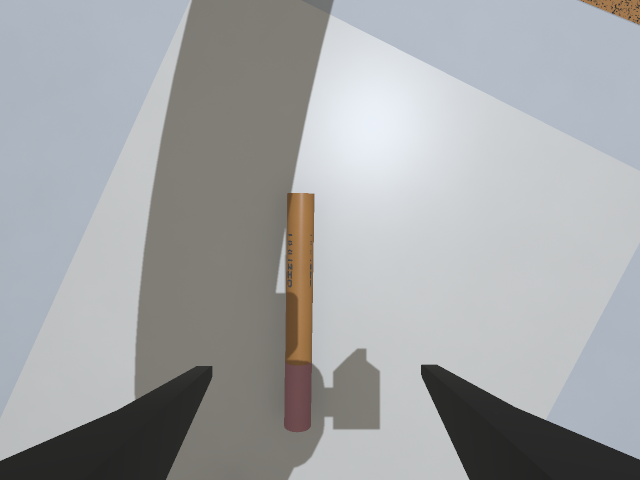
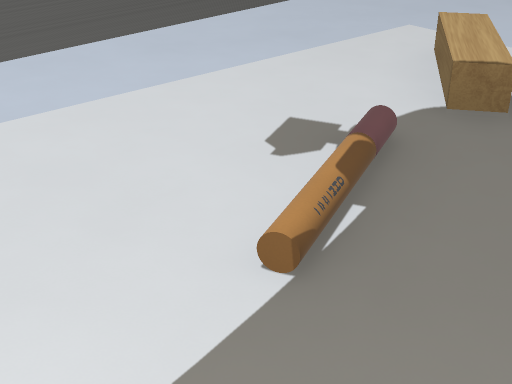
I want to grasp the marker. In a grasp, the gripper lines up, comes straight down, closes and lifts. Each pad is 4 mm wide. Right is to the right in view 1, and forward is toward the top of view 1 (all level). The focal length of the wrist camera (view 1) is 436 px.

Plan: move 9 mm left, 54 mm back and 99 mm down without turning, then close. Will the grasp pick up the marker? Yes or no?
Yes

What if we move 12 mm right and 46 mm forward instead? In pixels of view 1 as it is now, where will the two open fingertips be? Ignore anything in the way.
(243, 248) and (455, 247)

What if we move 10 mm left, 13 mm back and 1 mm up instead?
(184, 405) and (393, 404)

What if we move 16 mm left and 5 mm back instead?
(168, 383) and (377, 382)

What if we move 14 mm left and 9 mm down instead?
(183, 362) and (381, 361)

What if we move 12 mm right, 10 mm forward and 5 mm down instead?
(246, 339) and (449, 337)

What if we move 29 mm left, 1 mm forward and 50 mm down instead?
(176, 331) and (336, 330)

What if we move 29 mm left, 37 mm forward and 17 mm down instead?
(149, 265) and (341, 264)

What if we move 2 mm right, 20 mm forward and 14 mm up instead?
(207, 327) and (438, 326)
